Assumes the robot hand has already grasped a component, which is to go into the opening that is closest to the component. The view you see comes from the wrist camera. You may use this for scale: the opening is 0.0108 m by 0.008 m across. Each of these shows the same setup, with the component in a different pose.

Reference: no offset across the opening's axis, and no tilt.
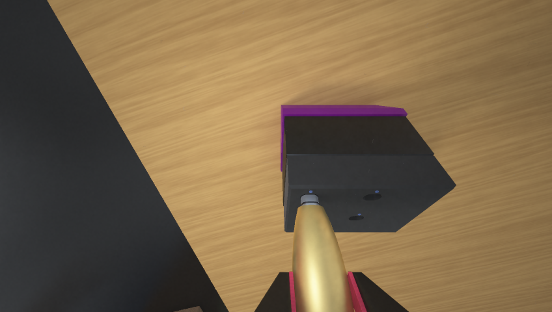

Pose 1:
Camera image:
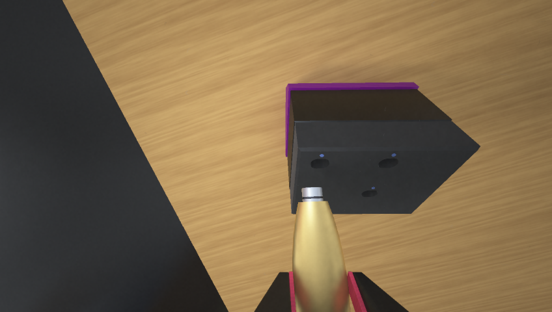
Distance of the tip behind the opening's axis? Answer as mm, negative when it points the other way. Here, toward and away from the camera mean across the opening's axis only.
+1.0
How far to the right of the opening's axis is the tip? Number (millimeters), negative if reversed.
-6.7
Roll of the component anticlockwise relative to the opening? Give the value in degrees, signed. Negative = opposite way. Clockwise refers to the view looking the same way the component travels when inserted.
-1
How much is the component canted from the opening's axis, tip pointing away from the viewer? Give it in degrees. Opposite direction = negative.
-29
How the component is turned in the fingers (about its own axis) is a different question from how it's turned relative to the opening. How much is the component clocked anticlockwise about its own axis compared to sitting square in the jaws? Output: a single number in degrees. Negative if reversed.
-1
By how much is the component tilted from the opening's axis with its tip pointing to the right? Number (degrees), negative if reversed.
+5
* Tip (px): (311, 187)
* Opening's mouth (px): (319, 163)
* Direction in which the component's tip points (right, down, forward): [-0.04, -0.96, 0.26]
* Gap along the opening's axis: 14.4 mm

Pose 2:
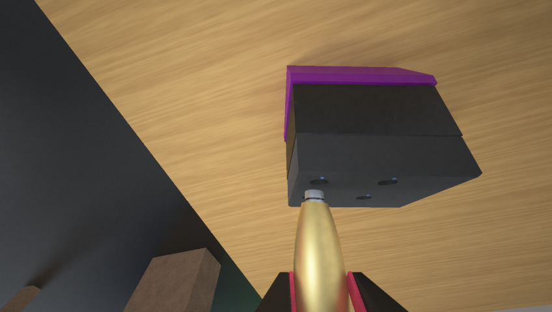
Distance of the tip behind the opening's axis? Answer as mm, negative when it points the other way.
+3.6
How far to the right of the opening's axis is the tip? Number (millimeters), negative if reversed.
-3.5
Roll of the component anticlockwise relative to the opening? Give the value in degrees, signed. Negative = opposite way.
-8
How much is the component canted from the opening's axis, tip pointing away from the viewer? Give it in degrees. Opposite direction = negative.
+2
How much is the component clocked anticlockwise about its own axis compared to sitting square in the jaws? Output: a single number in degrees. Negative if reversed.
-9
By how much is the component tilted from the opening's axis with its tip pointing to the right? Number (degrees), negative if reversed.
+1
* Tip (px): (313, 191)
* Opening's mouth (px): (319, 182)
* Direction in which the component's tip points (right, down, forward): [0.03, -0.87, 0.49]
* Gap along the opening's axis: 4.2 mm

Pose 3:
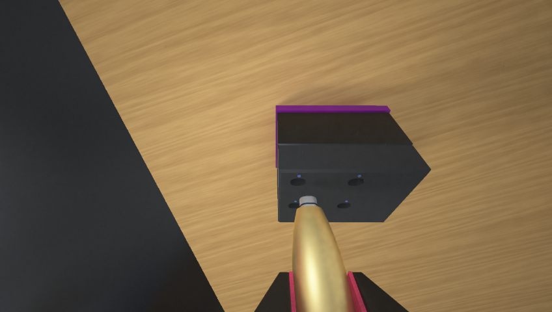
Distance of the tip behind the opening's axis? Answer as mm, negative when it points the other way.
+1.0
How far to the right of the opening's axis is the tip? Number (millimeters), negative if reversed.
+4.6
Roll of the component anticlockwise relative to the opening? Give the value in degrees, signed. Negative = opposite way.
0
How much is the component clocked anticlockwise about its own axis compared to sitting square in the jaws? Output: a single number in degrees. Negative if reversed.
0
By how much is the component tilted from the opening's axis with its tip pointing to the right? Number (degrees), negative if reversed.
-1
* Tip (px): (307, 199)
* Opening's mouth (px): (298, 182)
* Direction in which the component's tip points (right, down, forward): [-0.02, -0.71, 0.70]
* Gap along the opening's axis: 12.7 mm
